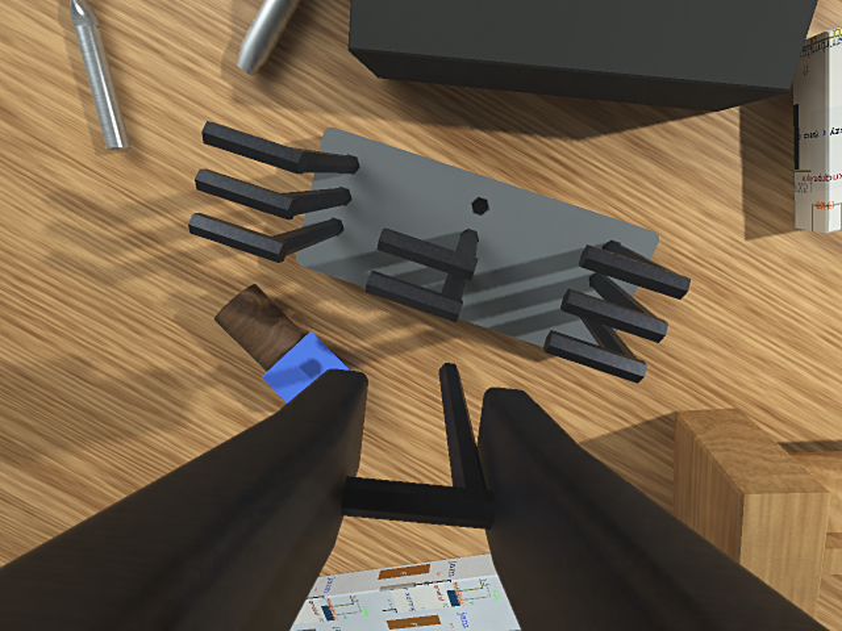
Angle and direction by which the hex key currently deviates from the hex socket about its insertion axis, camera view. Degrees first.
11° counterclockwise
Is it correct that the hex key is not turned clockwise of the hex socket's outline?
Yes
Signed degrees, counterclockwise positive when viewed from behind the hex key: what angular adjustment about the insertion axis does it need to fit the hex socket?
-11
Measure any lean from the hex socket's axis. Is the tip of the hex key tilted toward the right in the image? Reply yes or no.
no
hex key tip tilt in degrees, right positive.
-8
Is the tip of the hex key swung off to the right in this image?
No.
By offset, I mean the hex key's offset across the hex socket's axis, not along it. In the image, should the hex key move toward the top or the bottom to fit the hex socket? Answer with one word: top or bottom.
top
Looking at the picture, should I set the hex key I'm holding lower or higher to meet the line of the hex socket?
higher
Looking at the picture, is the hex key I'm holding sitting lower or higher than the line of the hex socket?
lower
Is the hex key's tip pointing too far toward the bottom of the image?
Yes
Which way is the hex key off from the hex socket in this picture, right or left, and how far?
Left, 6.8 mm
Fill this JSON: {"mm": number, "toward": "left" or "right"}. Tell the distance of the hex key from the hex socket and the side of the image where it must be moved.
{"mm": 6.8, "toward": "right"}
